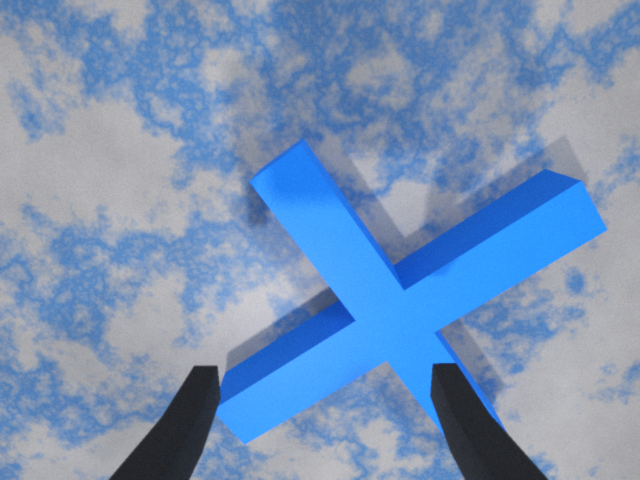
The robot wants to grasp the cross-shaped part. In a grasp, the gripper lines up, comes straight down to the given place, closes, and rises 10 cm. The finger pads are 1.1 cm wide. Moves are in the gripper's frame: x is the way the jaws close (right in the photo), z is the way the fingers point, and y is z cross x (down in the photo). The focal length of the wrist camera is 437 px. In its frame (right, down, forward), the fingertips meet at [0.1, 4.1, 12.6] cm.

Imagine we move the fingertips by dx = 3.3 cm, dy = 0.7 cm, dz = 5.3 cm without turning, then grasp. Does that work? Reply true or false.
false
